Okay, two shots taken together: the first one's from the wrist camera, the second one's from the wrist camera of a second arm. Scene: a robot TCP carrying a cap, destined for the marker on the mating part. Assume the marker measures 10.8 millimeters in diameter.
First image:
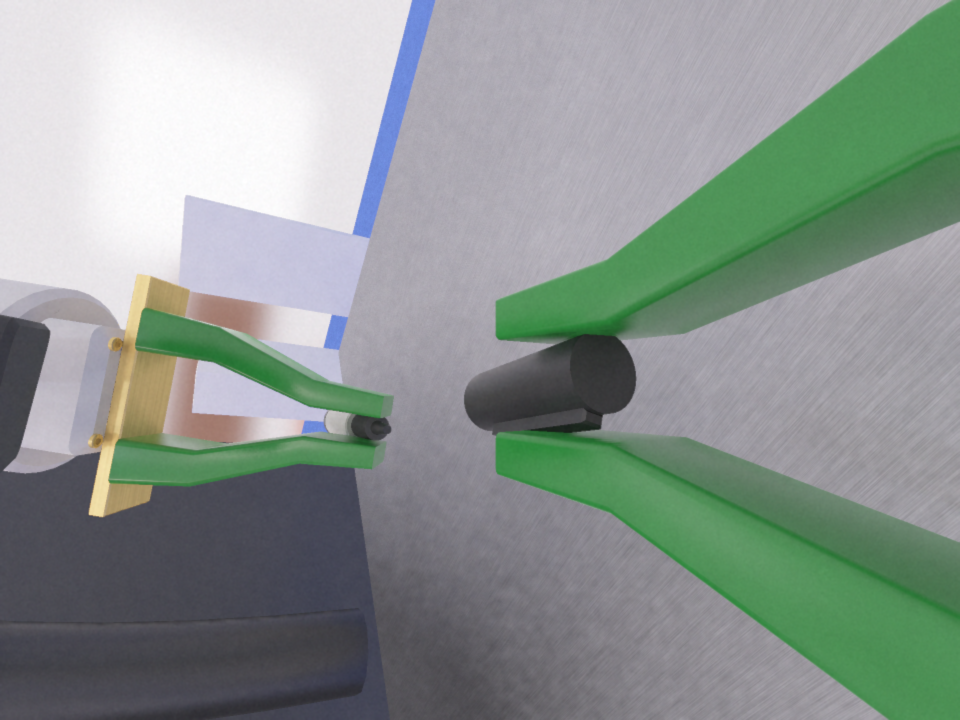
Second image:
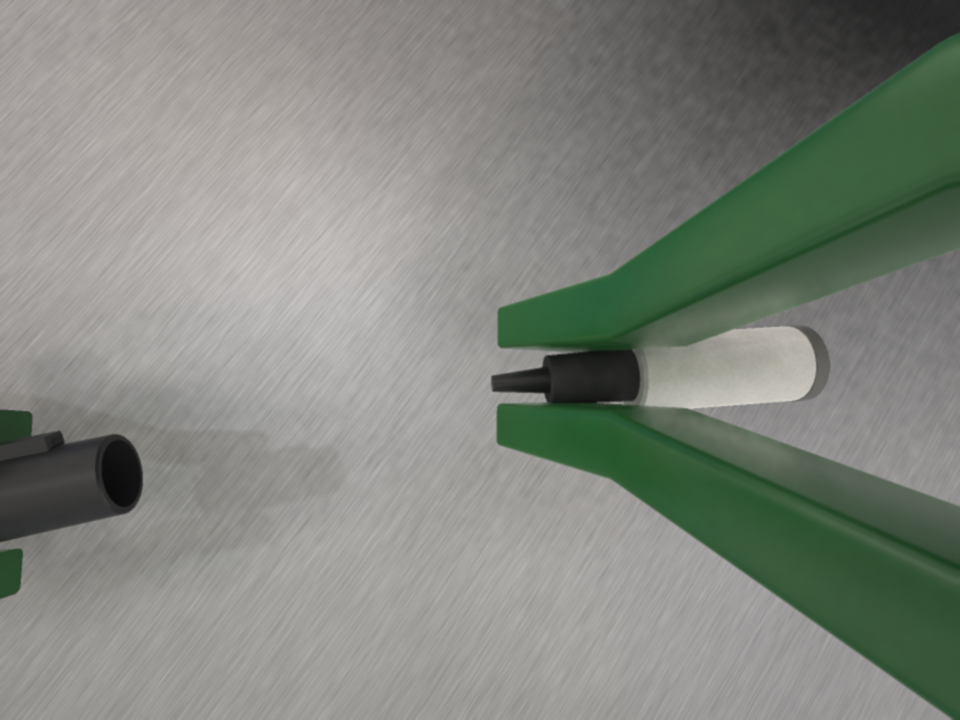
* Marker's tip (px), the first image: (387, 429)
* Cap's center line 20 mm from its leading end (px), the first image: (535, 389)
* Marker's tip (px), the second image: (492, 383)
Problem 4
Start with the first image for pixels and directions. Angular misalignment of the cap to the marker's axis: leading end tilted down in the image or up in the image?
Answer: Down
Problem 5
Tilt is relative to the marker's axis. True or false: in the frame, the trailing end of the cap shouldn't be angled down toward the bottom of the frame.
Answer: False
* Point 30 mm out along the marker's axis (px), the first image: (421, 436)
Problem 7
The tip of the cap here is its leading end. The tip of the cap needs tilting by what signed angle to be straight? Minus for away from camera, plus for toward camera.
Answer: +4.2°
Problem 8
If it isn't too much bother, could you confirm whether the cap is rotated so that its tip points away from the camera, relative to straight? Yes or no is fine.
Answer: Yes
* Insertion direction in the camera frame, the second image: [0.99, -0.06, 0.10]
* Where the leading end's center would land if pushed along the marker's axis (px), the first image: (391, 397)
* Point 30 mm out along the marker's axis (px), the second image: (334, 394)
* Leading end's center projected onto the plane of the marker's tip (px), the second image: (496, 442)
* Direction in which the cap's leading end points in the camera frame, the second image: [0.97, -0.19, 0.17]
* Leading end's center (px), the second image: (122, 473)
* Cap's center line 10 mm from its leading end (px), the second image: (60, 486)
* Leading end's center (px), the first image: (490, 401)
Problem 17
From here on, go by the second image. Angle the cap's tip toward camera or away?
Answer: toward
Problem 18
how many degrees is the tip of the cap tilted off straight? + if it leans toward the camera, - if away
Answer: -3.6°
